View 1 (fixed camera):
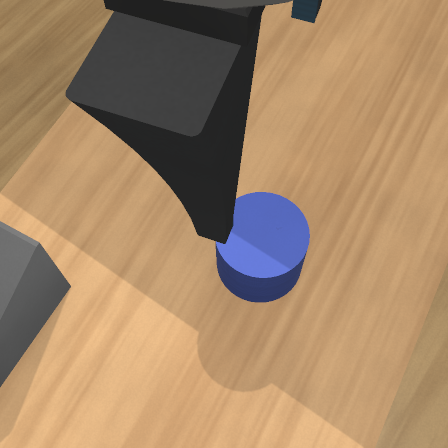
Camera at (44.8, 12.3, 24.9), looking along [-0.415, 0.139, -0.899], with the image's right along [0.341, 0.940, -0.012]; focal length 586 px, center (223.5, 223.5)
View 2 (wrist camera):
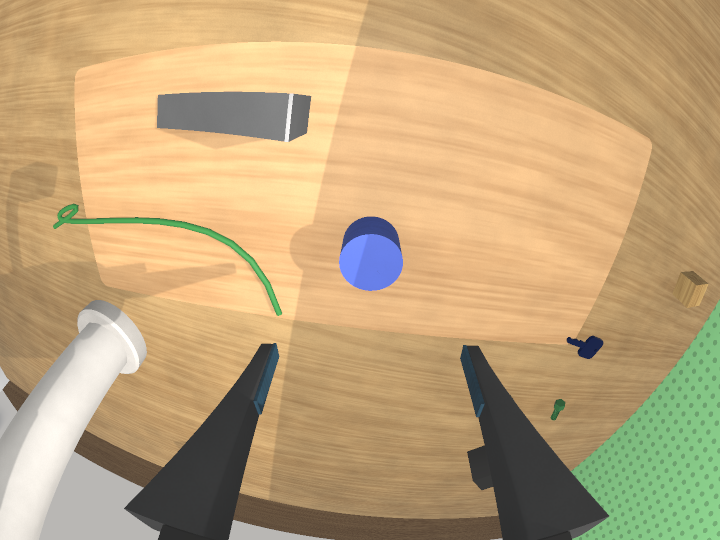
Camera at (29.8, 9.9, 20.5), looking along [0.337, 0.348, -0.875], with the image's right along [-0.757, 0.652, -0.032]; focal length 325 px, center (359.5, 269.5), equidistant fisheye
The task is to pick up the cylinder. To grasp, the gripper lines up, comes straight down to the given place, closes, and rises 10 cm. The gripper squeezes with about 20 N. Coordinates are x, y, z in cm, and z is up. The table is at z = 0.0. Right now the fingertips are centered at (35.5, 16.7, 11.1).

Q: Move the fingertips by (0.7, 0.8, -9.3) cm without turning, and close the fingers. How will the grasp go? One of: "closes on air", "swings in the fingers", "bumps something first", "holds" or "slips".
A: holds
